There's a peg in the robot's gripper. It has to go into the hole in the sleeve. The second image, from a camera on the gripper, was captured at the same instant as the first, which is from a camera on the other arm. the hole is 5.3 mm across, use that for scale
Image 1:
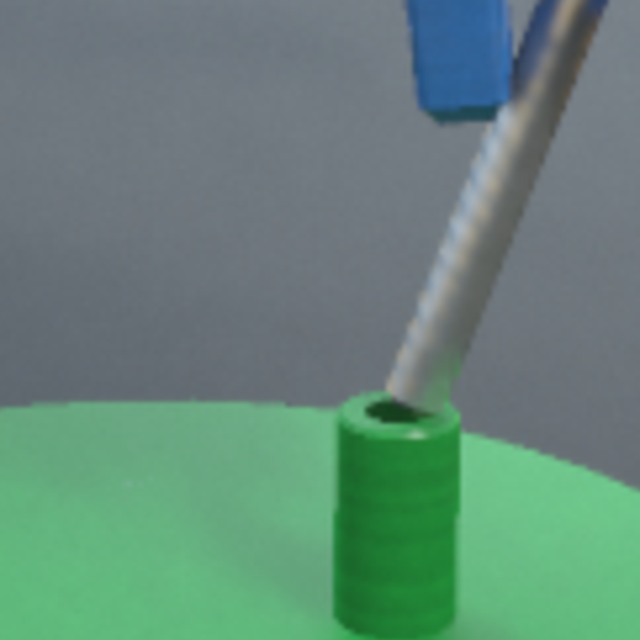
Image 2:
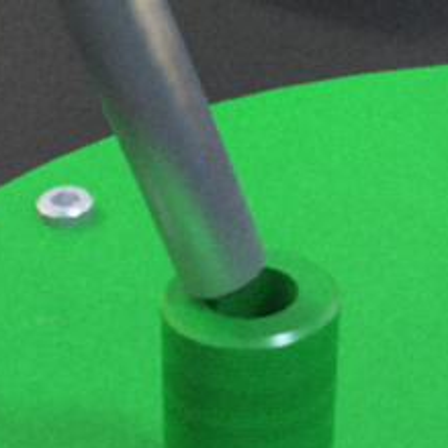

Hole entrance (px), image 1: (398, 411)
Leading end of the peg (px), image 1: (412, 405)
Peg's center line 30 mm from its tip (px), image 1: (551, 55)
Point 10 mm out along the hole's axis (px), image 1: (400, 290)
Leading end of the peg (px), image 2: (228, 278)
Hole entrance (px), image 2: (249, 292)
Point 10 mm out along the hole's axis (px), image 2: (251, 126)
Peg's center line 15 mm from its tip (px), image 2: (131, 49)
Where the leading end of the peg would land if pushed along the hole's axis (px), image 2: (228, 289)
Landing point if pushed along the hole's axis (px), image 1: (412, 414)
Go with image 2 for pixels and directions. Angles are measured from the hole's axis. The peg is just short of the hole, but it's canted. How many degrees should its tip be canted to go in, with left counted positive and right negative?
+19°
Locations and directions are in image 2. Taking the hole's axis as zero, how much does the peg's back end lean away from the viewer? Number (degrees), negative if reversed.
-3
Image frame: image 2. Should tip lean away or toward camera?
toward
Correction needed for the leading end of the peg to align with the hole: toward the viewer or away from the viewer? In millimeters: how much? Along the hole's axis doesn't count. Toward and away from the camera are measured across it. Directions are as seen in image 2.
Toward, 0.3 mm
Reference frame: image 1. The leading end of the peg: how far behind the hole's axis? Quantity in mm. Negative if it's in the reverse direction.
-0.5
